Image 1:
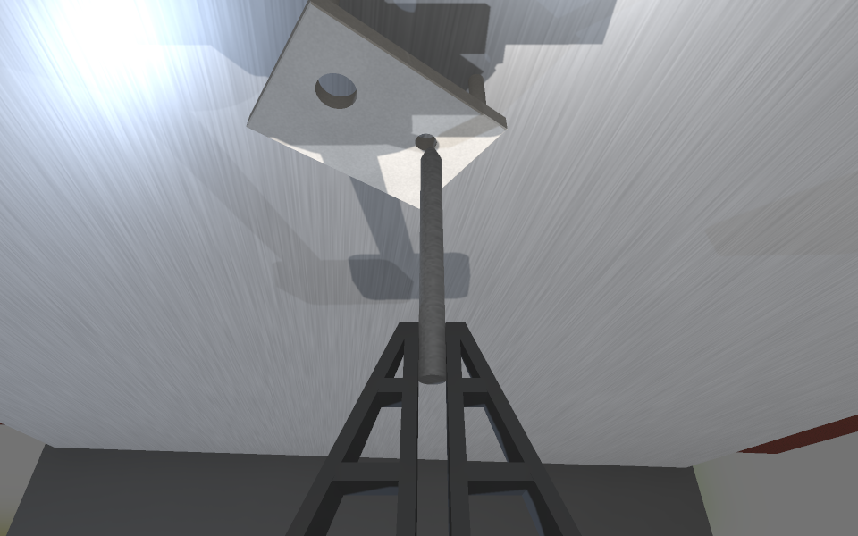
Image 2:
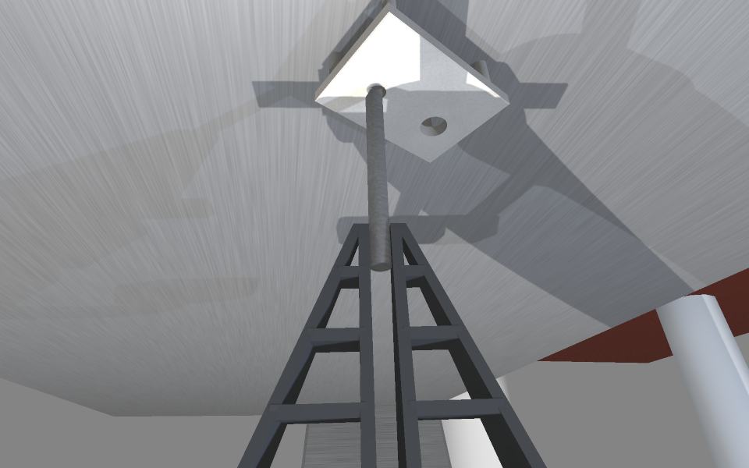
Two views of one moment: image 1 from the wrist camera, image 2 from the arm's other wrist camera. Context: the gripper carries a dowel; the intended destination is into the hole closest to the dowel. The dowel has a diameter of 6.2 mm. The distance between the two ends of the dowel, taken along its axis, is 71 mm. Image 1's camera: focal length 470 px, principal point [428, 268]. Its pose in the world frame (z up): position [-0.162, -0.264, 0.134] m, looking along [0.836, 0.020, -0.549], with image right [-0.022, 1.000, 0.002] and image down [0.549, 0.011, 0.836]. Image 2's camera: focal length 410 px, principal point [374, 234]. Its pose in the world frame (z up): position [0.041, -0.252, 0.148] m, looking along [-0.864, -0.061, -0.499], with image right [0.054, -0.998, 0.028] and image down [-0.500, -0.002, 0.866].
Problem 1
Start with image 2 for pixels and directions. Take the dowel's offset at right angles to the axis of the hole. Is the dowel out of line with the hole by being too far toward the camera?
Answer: Yes
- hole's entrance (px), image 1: [425, 142]
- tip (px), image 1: [430, 151]
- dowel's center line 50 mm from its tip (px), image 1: [431, 295]
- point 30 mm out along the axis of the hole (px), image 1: [425, 220]
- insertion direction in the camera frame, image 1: [0.00, -0.84, 0.55]
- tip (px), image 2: [373, 91]
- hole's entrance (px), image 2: [377, 92]
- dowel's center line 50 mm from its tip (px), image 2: [378, 204]
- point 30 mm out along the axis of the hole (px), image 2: [380, 153]
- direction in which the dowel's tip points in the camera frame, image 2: [-0.03, -0.87, 0.50]
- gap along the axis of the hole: 1.8 mm
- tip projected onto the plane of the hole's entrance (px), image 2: [373, 88]
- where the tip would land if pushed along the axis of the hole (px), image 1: [430, 147]
